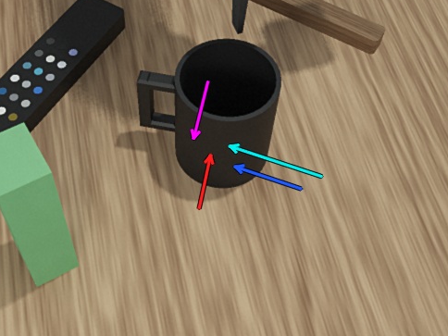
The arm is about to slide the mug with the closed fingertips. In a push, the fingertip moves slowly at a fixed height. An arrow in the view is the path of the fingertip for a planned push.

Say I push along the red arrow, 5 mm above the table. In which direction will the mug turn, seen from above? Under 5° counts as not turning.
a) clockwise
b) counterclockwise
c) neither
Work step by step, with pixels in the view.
The push goes from [199, 208] to [210, 155].
In the view, it goes mostly up.
The center of mass is at [215, 119]. Projected to the push's height, it's at [214, 144].
The push's line passes through the center of mass.
Pushing up, through the center of mass, slides it with almost no turn.
Answer: c
